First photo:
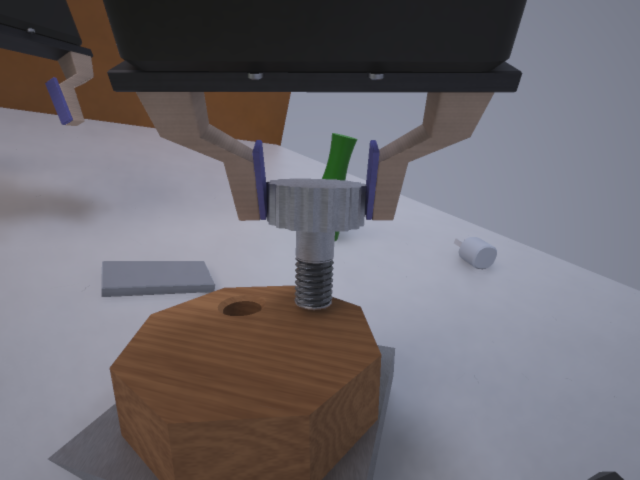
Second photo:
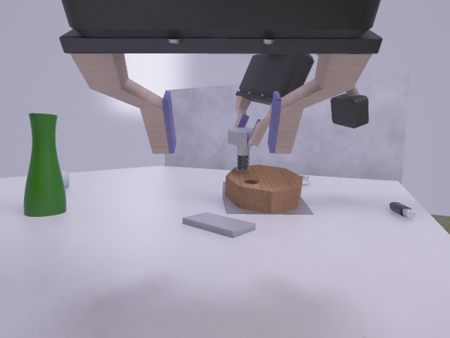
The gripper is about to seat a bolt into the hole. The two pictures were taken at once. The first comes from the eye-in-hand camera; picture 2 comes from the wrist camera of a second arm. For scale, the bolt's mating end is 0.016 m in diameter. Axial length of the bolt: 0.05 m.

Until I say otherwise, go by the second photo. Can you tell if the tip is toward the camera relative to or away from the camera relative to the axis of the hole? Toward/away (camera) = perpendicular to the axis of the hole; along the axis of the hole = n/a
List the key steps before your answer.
The second photo: tip at (242, 169), hole at (250, 180)
The first photo: tip at (313, 302), hole at (242, 305)
Let g be the gap along the axis, d the offset away from the second photo's camera, and s the offset to the right in the second photo
s ≈ -10.1 mm
In the second photo it looks 12.9 mm out along the axis: 0.94 g + 0.35 d + 0.01 s = 12.9
In the first photo it looks 29.2 mm across the axis (right is positive): 0.78 d - 0.63 s = 29.2
Solving: g = 2.9 mm, d = 29.3 mm
Answer: Away
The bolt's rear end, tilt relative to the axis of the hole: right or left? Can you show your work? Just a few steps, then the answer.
Tip at (242, 169)
30 mm back along its center line: (243, 146)
If it were straight, that would be at (244, 146)
The difference has a component of 0.9 px left
At about 0.83 px/mm, that's 0.9 / 0.83 = 1.1 mm
Its rear end leans asin(1.1 / 30) = 2° that way, so its tip points right
Answer: Left
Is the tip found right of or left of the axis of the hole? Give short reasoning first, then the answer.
Tip at (242, 169), hole at (250, 180)
Gap along the axis ≈ 2.9 mm
Pushed straight in, it lands at (242, 172)
Its miss has a component of 8.4 px left
Scale that way ≈ 0.84 px/mm
Offset = 8.4 / 0.84 = 10.0 mm
Answer: Left
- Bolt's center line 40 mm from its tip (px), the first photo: (316, 208)
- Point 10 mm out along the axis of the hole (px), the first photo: (240, 283)
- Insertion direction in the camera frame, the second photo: [-0.04, 0.95, 0.32]
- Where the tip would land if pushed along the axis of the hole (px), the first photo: (313, 309)
